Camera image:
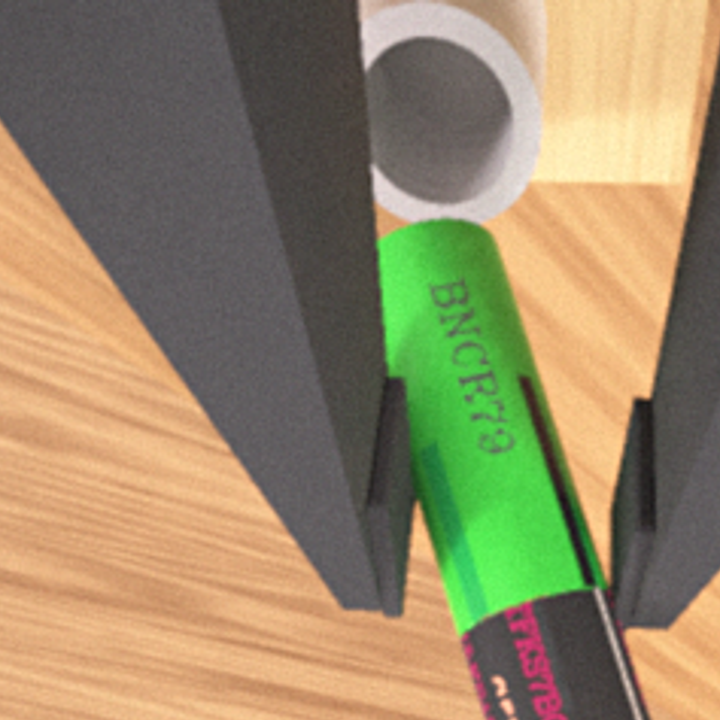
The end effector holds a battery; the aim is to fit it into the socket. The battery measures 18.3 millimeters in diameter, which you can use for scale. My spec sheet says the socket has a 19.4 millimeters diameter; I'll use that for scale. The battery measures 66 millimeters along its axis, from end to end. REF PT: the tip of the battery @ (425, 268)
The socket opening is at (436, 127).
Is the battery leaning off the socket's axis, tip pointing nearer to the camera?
yes

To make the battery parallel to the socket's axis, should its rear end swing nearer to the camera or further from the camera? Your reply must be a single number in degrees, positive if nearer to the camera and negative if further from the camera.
19

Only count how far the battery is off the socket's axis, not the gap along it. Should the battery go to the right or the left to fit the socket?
It should go to the left.

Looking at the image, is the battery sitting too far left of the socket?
No

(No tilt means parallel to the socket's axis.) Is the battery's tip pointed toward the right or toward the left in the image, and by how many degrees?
Toward the left, 24°

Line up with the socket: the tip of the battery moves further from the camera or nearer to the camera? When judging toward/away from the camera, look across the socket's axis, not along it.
nearer
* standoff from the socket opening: 18 mm
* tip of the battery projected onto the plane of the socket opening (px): (438, 180)
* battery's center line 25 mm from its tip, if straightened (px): (403, 418)
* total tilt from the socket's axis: 30 degrees
